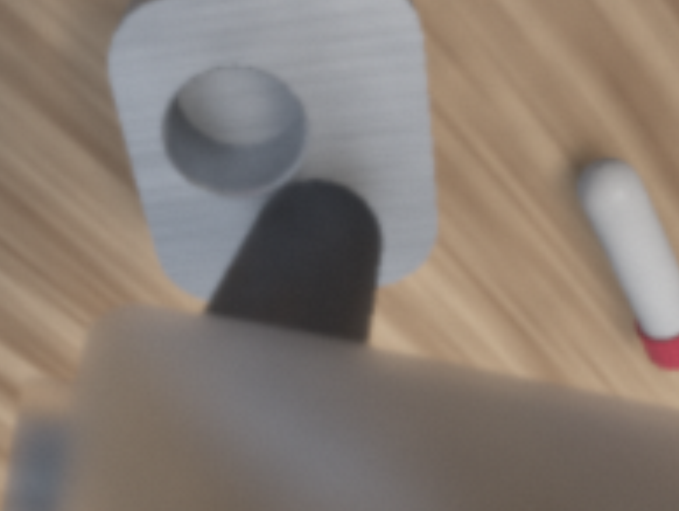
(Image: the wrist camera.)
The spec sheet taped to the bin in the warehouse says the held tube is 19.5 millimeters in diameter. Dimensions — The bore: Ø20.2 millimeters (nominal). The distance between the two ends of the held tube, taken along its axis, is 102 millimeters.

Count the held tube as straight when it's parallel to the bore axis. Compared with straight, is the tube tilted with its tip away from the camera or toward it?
It's tilted with its tip away from the camera.
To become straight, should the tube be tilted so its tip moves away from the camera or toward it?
It should be tilted so its tip moves toward the camera.
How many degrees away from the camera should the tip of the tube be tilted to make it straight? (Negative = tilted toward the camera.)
-15°
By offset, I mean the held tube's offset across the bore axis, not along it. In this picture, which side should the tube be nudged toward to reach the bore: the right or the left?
It should be nudged toward the left.
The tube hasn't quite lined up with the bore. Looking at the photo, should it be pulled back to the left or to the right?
It should be pulled back to the left.
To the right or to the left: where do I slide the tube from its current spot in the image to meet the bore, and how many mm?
To the left, 13 mm
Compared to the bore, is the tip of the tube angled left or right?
Right.
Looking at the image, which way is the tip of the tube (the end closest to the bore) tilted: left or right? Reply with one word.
right
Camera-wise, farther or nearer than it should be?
Farther
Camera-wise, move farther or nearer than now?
Nearer
